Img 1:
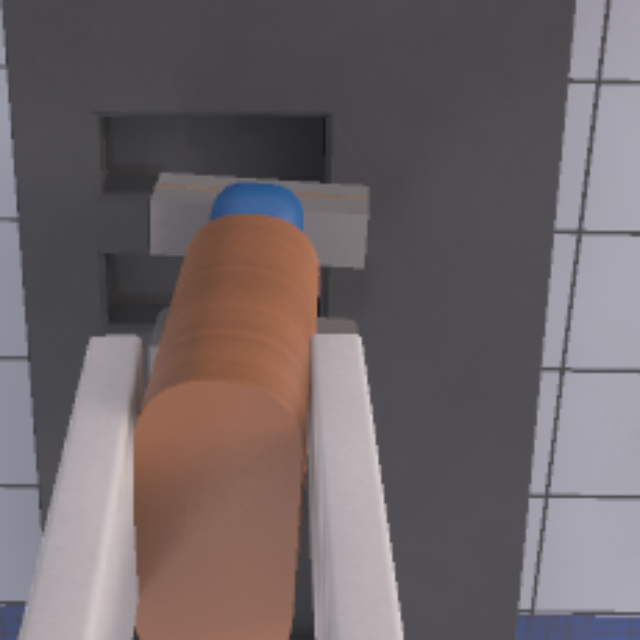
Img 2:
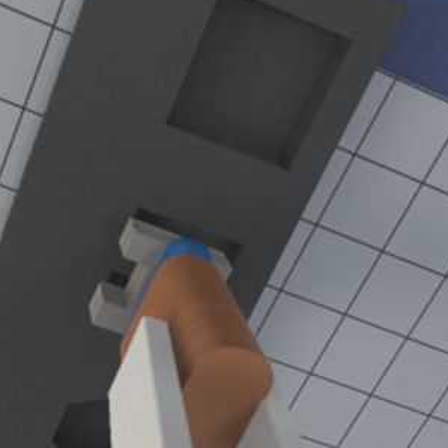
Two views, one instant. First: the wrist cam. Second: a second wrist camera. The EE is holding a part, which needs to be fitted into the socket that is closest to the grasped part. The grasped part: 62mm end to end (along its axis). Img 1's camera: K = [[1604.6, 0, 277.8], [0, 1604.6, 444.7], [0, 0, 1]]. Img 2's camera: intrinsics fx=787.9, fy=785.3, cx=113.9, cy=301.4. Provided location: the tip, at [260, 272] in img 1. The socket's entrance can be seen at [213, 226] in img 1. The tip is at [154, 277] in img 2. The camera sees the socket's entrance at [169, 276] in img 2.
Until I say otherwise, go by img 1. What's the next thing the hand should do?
Swing the part's back end 4° to the right, pivoting on its tip. Roll it 2° anticlockwise, as seen from its back end. Shift the part 6.2 mm to the left and 1.8 mm nearer to the camera. Then push it straight in.

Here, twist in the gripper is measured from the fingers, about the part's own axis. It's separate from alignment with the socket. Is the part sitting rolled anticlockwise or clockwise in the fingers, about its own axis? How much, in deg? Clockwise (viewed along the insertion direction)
Clockwise, 3°

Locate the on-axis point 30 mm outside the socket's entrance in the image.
[206, 322]

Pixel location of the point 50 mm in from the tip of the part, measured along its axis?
[226, 470]

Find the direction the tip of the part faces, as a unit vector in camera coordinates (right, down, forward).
[0.06, -0.48, 0.88]

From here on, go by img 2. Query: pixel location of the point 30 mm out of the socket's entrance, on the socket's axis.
[184, 328]

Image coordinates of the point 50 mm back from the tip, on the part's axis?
[195, 386]

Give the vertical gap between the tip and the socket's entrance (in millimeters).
10.3 mm

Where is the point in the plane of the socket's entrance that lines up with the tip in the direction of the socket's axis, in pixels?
[151, 261]

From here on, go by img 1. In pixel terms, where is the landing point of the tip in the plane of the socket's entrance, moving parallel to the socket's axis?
[260, 241]

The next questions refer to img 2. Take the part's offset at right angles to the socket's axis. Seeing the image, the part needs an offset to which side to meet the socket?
The right
